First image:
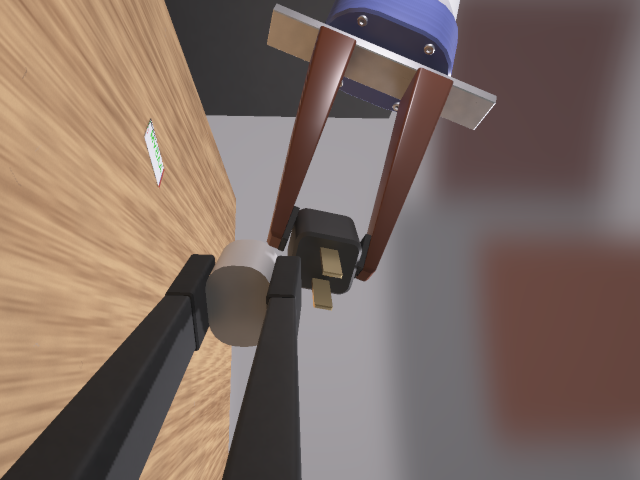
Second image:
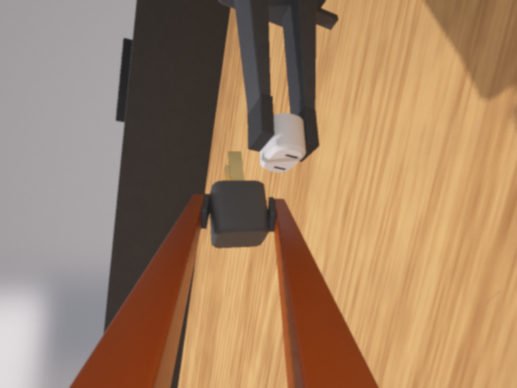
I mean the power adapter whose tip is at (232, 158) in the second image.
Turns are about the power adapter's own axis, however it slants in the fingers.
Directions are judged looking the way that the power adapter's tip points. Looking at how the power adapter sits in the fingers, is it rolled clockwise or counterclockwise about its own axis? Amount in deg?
clockwise, 7 degrees
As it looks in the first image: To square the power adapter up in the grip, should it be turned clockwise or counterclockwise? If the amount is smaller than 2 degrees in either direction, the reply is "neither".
clockwise
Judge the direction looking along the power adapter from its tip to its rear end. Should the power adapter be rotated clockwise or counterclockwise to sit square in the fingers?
clockwise
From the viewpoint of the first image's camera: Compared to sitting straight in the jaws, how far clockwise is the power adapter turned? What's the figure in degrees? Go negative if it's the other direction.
-7
